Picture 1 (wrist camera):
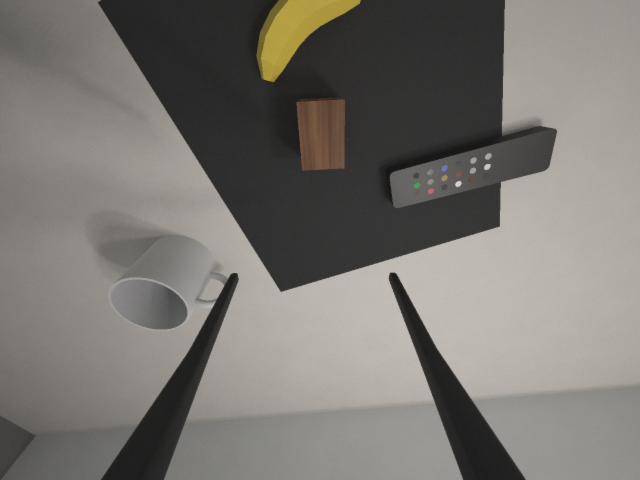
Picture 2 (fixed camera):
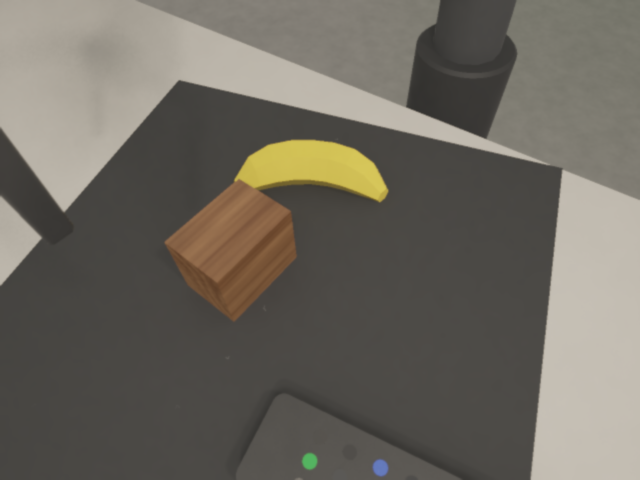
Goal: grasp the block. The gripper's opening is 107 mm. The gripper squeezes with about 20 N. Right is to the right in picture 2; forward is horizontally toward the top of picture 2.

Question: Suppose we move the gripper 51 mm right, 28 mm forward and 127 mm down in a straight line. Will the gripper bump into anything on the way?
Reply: No.
